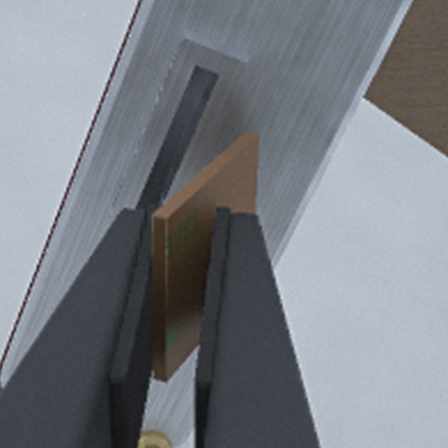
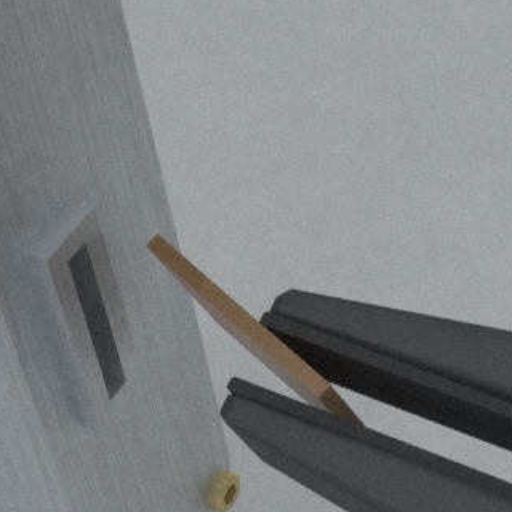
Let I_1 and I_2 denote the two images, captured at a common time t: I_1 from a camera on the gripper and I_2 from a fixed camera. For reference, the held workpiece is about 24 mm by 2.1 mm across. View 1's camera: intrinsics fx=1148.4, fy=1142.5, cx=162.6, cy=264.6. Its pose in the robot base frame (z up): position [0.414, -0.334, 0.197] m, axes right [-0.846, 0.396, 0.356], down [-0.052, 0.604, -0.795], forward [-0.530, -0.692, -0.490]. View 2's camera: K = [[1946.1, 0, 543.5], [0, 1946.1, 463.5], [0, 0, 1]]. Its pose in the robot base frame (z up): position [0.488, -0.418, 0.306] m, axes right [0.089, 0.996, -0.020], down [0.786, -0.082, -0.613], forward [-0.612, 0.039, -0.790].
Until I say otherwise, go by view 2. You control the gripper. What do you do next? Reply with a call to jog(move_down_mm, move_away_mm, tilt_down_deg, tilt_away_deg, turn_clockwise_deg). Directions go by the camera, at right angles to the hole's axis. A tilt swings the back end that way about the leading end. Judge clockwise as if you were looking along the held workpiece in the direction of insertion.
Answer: jog(9.1, -10.8, -18, 7, 21)

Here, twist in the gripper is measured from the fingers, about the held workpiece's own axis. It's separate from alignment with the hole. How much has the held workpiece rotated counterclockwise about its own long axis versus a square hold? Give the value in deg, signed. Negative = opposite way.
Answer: 0
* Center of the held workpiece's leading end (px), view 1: (249, 208)
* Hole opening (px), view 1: (175, 144)
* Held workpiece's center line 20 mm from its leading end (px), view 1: (196, 263)
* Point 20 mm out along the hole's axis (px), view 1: (163, 204)
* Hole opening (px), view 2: (98, 324)
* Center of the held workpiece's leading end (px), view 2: (188, 279)
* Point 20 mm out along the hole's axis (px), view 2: (237, 375)
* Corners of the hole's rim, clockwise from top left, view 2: (85, 241), (126, 381), (110, 401), (67, 262)
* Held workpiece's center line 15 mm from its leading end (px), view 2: (264, 347)
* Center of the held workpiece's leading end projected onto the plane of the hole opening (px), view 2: (163, 270)
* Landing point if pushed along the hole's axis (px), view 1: (250, 197)

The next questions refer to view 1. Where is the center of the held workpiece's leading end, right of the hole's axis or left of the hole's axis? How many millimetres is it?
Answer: 12.2 mm right

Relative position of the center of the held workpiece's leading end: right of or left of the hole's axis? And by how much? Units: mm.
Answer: 12.2 mm right
